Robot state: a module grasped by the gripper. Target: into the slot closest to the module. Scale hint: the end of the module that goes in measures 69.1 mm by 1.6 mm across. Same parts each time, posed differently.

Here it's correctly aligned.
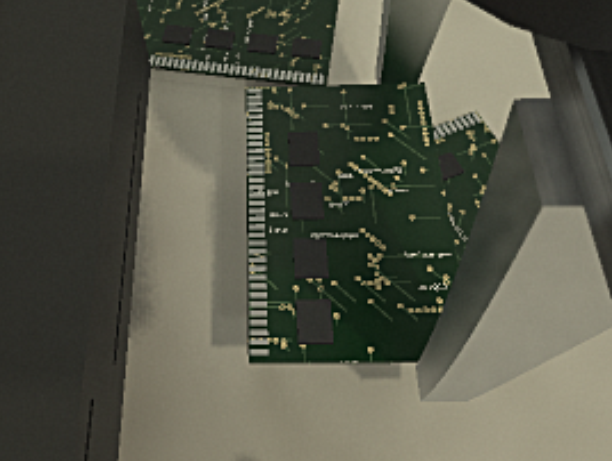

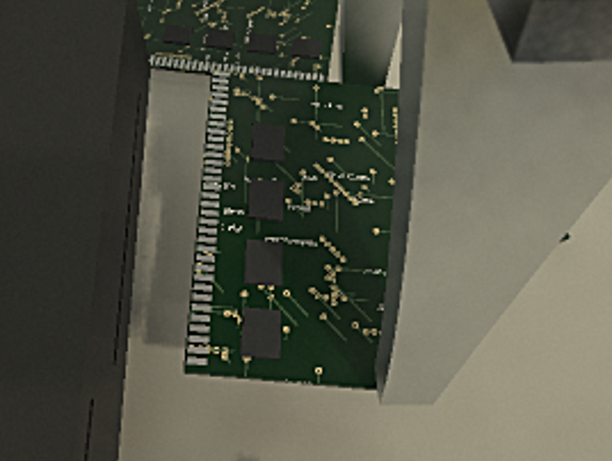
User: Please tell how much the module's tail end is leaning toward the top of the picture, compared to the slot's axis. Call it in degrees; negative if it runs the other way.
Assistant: -7
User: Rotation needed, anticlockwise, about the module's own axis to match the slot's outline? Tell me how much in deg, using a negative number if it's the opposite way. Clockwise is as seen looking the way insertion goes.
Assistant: 0
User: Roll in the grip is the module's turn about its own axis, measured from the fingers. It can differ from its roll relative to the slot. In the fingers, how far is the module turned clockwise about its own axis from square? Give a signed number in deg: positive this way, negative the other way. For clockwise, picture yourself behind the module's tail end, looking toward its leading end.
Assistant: -10
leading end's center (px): x=199, y=202
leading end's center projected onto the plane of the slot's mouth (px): x=113, y=204

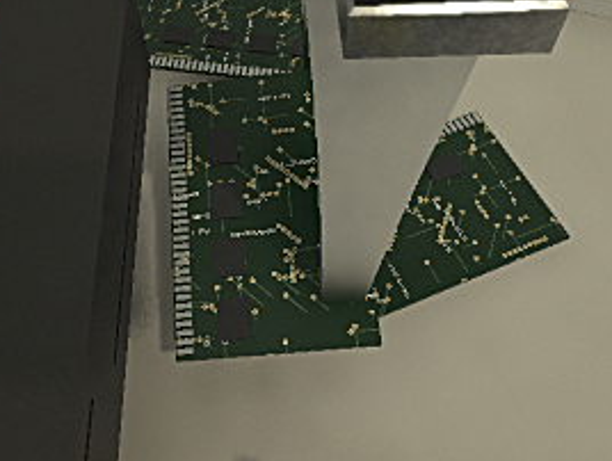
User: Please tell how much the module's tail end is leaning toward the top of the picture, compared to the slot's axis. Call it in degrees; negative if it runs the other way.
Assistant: 5
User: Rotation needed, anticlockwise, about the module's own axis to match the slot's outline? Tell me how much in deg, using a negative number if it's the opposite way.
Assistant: -9
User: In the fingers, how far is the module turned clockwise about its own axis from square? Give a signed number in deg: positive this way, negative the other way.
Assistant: -15
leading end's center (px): x=171, y=213
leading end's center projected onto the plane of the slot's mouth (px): x=134, y=214
